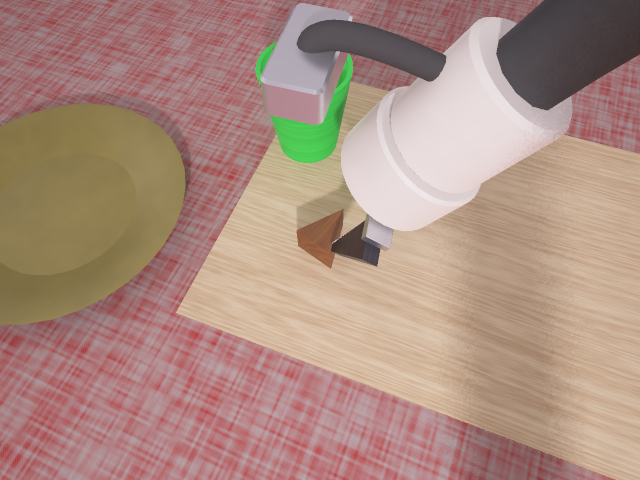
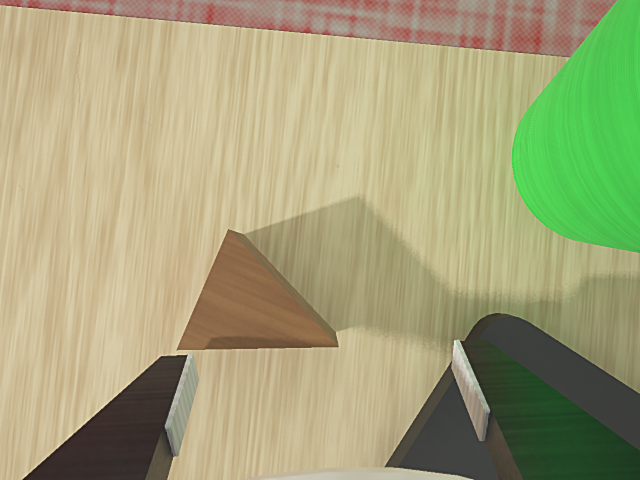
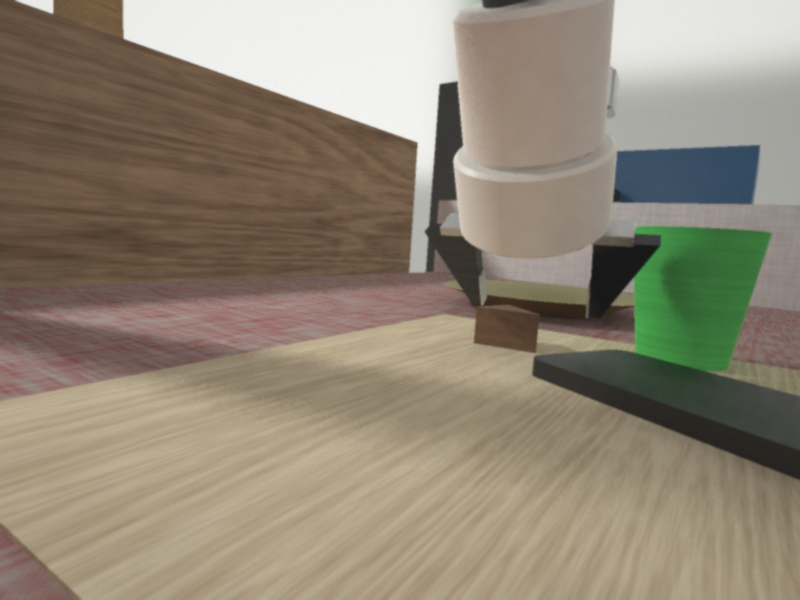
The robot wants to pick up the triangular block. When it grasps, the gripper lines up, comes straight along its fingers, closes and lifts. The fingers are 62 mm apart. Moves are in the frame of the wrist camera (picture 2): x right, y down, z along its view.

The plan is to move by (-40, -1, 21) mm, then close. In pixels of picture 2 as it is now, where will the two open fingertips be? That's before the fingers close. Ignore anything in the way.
(75, 343) and (293, 332)

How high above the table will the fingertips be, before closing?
8 mm

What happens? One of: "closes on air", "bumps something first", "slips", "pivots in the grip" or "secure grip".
bumps something first

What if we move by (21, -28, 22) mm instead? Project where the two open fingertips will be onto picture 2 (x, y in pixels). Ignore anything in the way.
(288, 250) and (504, 239)

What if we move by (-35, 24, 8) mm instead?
(69, 450) and (308, 438)

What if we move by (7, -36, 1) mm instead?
(227, 219) and (481, 206)
